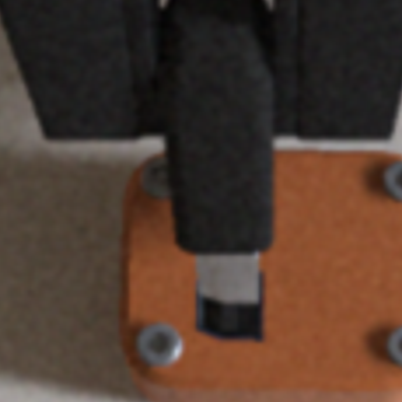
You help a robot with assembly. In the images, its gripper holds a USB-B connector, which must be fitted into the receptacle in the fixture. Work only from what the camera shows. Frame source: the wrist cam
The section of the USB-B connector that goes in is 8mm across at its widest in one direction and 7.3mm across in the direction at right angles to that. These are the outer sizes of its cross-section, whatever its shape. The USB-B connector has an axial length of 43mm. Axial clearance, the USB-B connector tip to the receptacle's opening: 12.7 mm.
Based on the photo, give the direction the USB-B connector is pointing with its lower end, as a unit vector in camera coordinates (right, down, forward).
[0.00, 0.52, 0.86]
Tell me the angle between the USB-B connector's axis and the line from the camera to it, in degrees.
37°
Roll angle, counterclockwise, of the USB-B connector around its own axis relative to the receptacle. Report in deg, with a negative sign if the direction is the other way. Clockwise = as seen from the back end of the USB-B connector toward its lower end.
0
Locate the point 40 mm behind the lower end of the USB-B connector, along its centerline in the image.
x=214, y=17
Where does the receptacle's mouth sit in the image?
x=229, y=305
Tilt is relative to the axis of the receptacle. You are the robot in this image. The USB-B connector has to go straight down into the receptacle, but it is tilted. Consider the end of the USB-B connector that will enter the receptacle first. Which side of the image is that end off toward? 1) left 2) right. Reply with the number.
2
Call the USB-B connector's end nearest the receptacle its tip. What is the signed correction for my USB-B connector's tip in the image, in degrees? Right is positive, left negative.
-2°
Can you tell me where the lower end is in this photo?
x=229, y=276
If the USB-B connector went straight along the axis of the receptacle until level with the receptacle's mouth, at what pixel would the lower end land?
x=229, y=305
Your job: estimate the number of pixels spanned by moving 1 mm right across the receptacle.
7.5
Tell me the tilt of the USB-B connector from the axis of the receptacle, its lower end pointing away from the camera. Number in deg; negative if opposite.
-19
